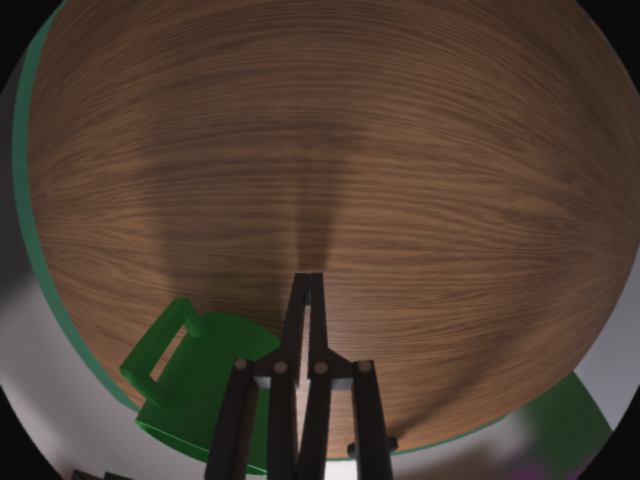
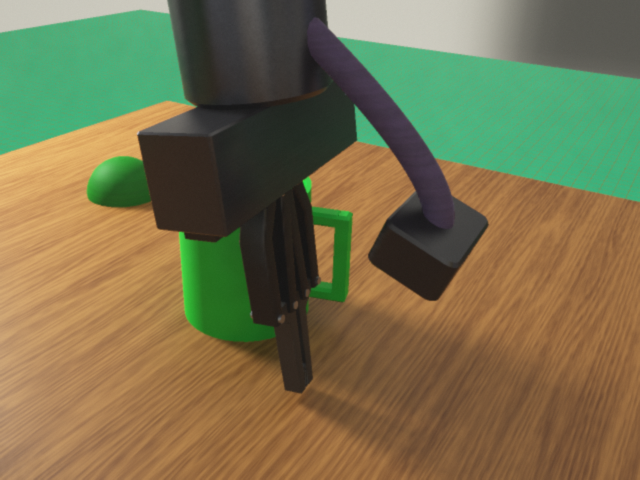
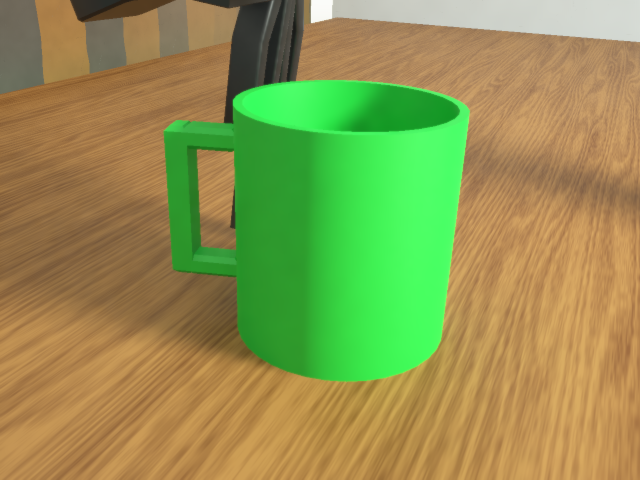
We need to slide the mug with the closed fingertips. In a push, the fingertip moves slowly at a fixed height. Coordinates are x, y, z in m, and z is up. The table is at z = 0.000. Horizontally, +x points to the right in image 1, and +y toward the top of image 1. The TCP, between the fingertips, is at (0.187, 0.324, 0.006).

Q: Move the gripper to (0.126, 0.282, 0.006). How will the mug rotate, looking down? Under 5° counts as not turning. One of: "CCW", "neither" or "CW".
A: CCW

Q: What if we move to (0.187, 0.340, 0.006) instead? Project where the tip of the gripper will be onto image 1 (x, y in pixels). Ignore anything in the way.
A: (308, 256)
